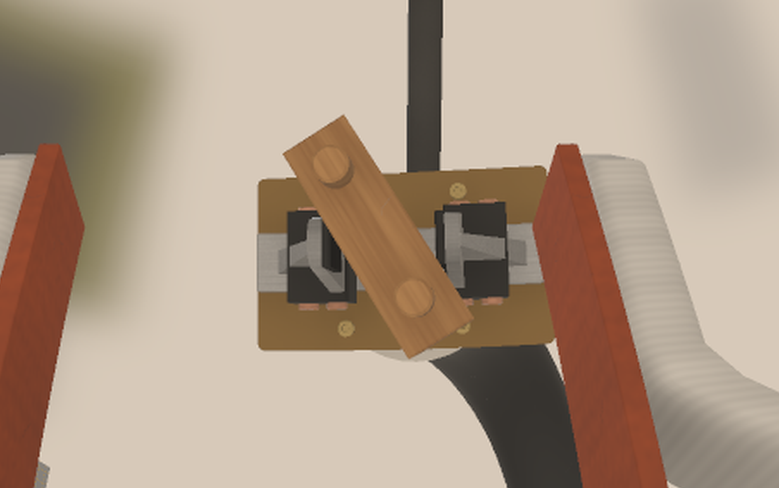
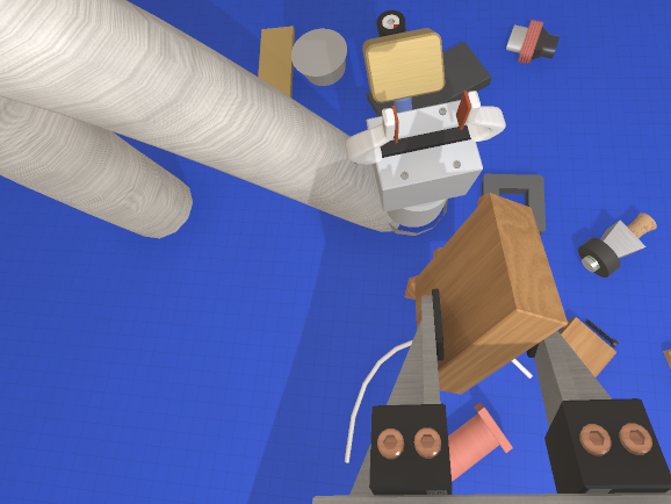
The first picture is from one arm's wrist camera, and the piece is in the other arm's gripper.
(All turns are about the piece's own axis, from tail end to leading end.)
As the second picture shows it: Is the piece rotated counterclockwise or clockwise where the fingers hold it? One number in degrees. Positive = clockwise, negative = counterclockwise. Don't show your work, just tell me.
31
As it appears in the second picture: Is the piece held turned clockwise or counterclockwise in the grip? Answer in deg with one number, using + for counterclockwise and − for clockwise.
-31
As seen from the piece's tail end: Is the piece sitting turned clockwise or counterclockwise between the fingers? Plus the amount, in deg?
Clockwise, 31°
